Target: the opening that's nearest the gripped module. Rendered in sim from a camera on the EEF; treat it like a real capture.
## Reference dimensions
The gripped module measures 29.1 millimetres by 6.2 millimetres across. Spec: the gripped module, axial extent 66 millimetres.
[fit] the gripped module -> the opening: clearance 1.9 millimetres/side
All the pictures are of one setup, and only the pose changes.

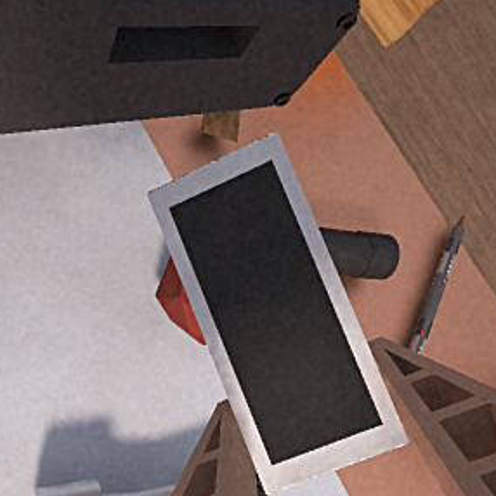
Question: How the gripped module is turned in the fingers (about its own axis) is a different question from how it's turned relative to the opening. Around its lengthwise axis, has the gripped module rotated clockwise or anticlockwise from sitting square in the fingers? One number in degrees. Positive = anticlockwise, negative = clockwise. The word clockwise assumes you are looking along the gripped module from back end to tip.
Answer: 0
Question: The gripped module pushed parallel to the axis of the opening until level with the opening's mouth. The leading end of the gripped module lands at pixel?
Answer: (168, 51)
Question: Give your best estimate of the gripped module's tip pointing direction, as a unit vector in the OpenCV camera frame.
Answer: [-0.37, -0.92, 0.08]

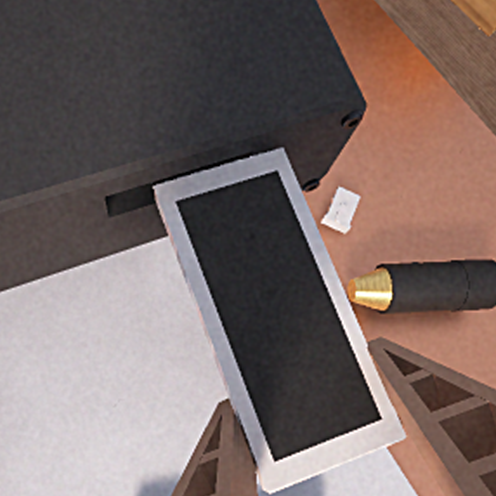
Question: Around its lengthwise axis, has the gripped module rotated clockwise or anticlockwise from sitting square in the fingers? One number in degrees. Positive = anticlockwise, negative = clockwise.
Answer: -18
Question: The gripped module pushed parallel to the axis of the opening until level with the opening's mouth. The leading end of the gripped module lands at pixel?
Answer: (216, 169)
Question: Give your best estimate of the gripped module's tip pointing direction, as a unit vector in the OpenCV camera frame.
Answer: [-0.35, -0.92, 0.17]

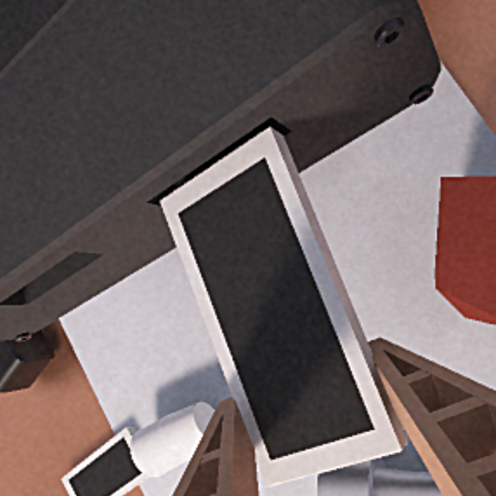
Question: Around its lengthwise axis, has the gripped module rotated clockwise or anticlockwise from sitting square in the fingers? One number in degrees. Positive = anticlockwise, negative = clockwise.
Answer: 20
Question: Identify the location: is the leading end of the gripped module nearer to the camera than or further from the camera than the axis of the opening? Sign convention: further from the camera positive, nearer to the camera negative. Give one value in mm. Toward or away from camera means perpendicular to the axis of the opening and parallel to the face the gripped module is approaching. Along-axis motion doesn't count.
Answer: 0.0
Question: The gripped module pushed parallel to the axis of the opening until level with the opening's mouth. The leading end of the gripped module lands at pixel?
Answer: (218, 167)
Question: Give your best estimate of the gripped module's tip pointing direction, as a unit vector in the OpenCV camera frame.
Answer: [-0.35, -0.93, 0.12]

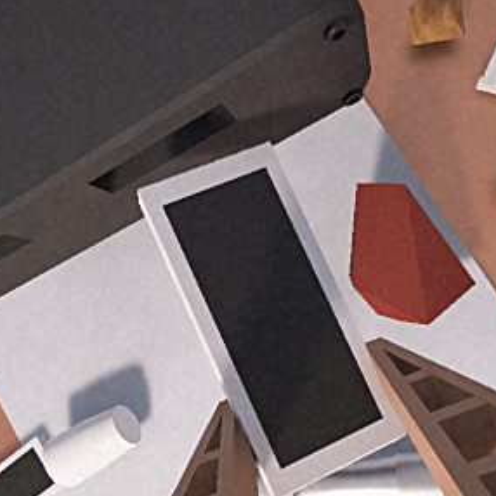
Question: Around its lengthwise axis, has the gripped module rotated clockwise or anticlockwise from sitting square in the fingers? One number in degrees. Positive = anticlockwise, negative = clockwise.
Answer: -19
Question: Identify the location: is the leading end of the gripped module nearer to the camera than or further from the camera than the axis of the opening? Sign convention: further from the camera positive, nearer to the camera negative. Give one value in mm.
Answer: -1.5
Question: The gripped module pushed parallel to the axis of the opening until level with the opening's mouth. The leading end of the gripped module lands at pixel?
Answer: (189, 136)
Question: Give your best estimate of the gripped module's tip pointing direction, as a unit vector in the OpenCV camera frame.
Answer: [-0.41, -0.91, 0.07]
